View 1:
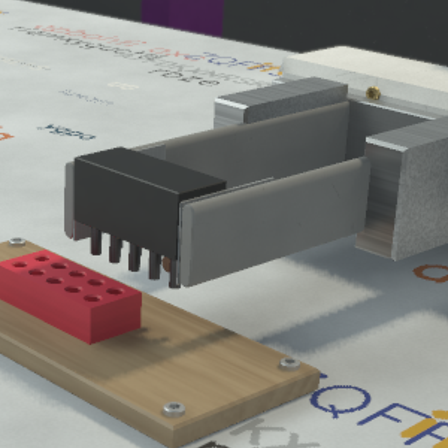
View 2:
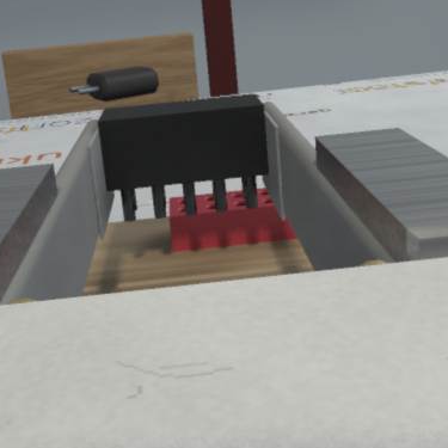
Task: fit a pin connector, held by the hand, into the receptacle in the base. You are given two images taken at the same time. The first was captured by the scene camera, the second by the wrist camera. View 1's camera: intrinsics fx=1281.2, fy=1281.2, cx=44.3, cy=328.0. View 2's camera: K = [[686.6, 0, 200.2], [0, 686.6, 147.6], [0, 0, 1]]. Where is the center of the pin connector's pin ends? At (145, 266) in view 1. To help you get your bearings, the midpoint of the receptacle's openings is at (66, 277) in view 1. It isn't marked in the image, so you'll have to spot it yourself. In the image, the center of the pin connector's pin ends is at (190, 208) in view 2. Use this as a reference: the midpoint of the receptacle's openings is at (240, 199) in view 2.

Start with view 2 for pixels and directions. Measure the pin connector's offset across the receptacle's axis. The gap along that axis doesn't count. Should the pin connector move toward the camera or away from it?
away
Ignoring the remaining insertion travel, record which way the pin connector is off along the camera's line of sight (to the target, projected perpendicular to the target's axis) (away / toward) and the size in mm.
Toward, 16.3 mm
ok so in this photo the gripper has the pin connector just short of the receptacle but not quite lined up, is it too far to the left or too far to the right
too far to the left
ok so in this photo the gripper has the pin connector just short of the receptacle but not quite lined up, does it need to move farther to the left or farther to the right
farther to the right
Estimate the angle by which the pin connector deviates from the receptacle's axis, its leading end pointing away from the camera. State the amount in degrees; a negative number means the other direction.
0
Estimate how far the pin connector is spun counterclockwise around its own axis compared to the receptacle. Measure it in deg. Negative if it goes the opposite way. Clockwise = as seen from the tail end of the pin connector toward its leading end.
0
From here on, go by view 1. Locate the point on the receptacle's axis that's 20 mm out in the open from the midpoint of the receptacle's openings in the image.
(66, 208)
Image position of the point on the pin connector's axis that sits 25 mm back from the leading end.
(147, 178)
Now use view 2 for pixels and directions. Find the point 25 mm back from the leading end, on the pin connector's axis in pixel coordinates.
(181, 116)
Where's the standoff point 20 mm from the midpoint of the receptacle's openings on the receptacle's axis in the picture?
(235, 132)
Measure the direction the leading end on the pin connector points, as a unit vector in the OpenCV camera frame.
[0.09, 0.97, 0.23]
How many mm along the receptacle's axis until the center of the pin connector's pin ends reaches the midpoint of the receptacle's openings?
3.9 mm
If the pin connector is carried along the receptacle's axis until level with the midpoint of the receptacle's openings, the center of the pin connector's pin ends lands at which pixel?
(192, 222)
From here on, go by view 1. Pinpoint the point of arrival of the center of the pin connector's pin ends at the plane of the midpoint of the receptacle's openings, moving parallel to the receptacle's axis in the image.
(144, 279)
